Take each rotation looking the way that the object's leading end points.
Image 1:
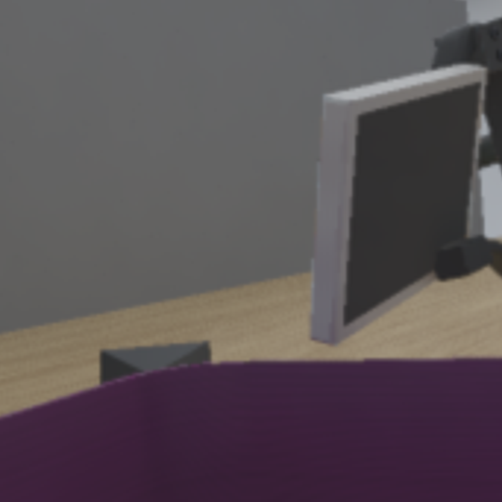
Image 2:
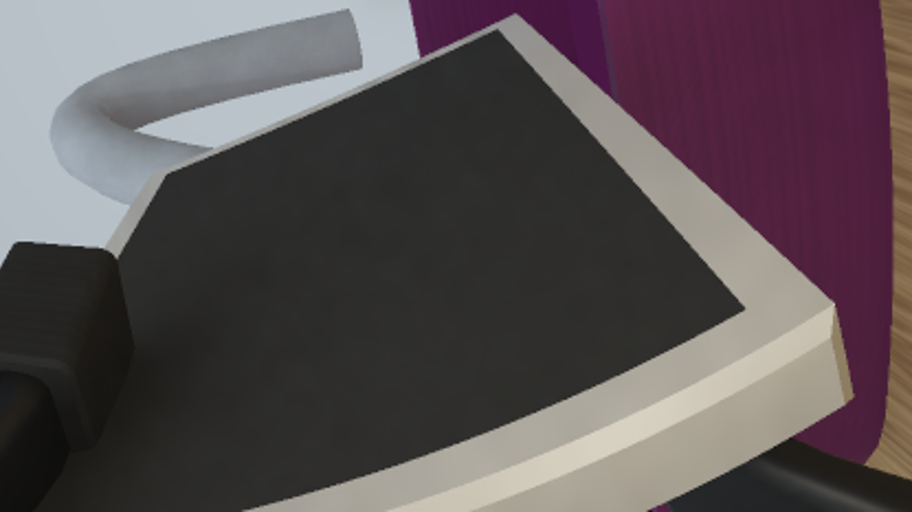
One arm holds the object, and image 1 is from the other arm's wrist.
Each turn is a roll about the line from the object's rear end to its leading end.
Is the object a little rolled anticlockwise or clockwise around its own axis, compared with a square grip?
anticlockwise
